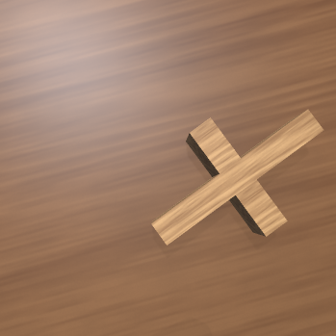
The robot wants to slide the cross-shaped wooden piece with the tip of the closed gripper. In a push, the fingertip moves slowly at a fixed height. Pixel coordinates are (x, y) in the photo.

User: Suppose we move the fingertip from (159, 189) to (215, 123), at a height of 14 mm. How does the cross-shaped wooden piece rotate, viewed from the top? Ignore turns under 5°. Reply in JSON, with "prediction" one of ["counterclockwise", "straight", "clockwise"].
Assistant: {"prediction": "clockwise"}
